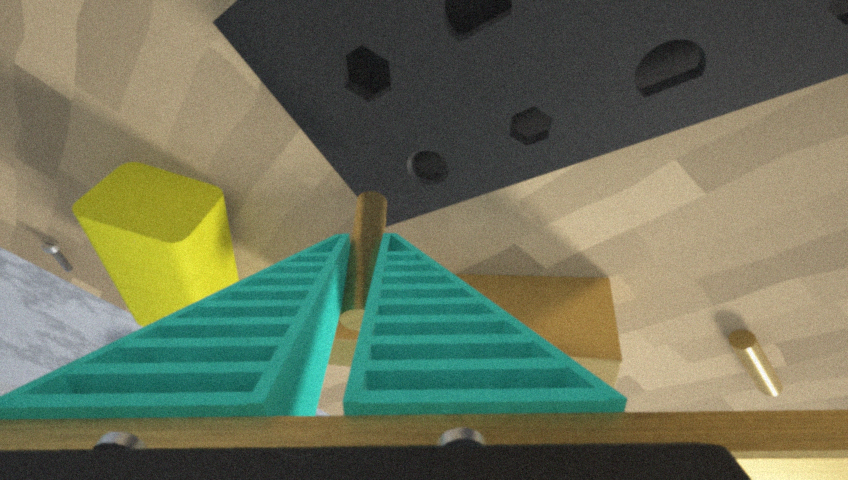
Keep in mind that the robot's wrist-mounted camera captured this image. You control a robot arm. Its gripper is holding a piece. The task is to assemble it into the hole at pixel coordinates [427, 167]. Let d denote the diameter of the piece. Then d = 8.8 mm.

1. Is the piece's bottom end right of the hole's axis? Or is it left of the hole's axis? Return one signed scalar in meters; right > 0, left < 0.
-0.012
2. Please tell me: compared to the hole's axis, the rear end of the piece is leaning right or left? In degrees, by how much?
12 degrees right
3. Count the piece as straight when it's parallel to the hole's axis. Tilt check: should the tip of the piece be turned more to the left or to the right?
right
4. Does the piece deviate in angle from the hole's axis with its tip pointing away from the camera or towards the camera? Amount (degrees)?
4 degrees away
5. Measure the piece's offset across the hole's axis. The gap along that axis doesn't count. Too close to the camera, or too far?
Too far.
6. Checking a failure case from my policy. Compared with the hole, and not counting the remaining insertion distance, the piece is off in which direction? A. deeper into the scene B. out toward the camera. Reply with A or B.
A
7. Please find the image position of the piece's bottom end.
(371, 202)
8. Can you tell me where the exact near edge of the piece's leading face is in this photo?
(375, 191)
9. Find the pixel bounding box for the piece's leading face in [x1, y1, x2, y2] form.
[356, 191, 386, 214]
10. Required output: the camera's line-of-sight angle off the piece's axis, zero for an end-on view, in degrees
41
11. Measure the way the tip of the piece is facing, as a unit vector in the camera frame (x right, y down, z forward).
[-0.01, -0.71, 0.70]
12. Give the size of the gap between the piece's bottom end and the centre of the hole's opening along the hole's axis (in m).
0.011
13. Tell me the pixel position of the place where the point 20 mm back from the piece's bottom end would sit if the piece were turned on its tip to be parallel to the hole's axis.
(350, 252)
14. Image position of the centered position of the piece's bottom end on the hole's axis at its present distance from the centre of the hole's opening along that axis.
(420, 191)
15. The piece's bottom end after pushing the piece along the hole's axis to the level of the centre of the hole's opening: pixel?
(381, 179)
